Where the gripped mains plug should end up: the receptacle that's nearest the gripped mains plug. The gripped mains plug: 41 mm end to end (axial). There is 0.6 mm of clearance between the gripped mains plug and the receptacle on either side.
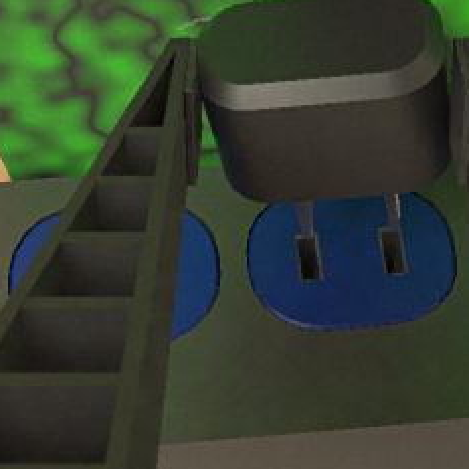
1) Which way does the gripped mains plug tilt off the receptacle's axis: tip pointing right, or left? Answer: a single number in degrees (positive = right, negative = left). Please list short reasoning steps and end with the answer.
Tip at [351, 218]
30 mm back along its center line: [326, 92]
If it were straight, that would be at [360, 88]
The difference has a component of 32.9 px left
At about 7.72 px/mm, that's 32.9 / 7.72 = 4.3 mm
Its tail end leans asin(4.3 / 30) = 8° that way, so its tip points right
So: +8
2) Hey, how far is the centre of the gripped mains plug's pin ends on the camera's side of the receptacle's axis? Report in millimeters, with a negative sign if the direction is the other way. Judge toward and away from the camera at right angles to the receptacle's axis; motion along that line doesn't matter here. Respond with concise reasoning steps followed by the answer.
Tip at [351, 218], receptacle at [351, 253]
Gap along the axis ≈ 7.3 mm
Pushed straight in, it lands at [349, 245]
Its miss has a component of 8.2 px farther from the camera
Scale that way ≈ 5.59 px/mm
Offset = 8.2 / 5.59 = 1.5 mm
So: -1.5
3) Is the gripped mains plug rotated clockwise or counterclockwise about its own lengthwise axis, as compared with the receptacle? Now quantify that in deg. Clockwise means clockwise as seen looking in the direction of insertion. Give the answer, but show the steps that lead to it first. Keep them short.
Across its tip, its midline runs from [303, 222] to [399, 214]
Matched to the receptacle, that would run from [303, 225] to [399, 210]
So it's rolled about 5° clockwise
So: Clockwise, 5 deg
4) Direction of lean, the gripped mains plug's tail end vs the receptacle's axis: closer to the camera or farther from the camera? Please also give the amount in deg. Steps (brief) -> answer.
Tip at [351, 218]
30 mm back along its center line: [326, 92]
If it were straight, that would be at [360, 88]
The difference has a component of 5.1 px closer to the camera
At about 5.94 px/mm, that's 5.1 / 5.94 = 0.9 mm
Its tail end leans asin(0.9 / 30) = 2° that way, so its tip points farther from the camera
So: Closer, 2 deg
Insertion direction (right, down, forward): [0.00, 0.62, 0.78]
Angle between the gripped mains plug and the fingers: 67 deg
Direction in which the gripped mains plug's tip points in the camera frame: [0.14, 0.61, 0.78]
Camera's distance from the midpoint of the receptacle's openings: 20.6 cm
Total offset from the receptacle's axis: 1.5 mm
